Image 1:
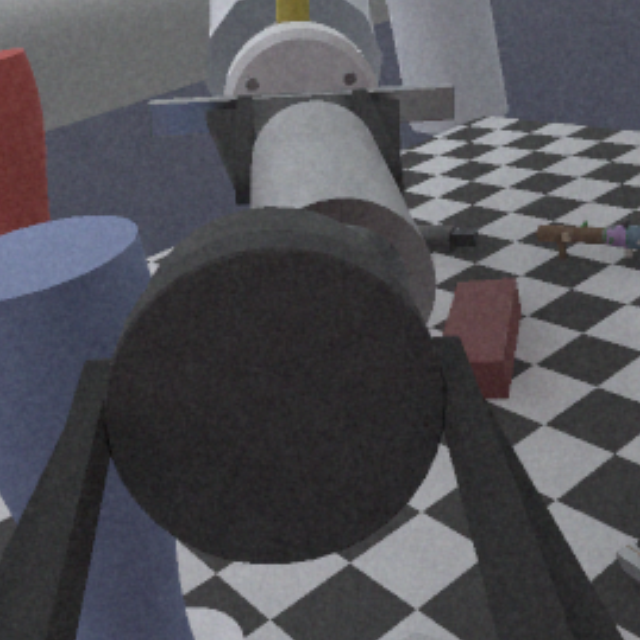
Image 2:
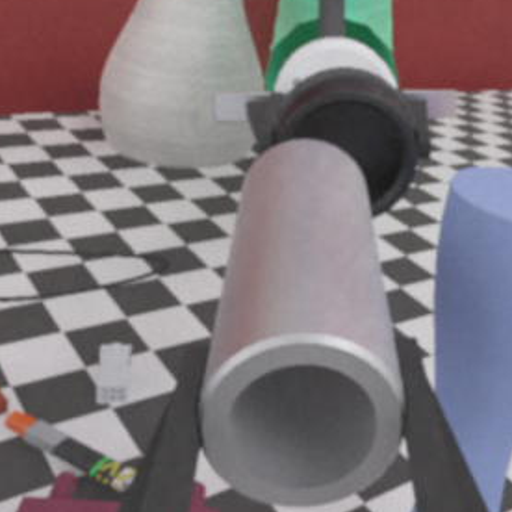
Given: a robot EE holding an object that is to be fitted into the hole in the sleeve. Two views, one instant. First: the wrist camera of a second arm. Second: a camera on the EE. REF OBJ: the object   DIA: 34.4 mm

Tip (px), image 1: (342,288)
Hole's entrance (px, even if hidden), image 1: (273,337)
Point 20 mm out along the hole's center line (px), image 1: (271,289)
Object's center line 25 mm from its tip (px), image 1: (332,243)
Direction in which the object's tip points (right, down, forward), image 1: [0.06, 0.17, -0.98]
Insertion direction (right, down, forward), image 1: [0.06, 0.17, -0.98]
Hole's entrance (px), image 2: (347,160)
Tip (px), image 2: (304,198)
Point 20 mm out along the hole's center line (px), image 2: (350,185)
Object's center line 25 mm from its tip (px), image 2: (304,240)
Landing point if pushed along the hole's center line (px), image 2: (304,167)
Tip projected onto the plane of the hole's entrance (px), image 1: (354,343)
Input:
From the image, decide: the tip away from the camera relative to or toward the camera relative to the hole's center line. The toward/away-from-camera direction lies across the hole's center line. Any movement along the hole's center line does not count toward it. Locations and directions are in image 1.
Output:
Away
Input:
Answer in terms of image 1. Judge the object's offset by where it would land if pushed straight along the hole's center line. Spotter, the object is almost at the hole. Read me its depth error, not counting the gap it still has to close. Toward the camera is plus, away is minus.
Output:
-3.0 mm
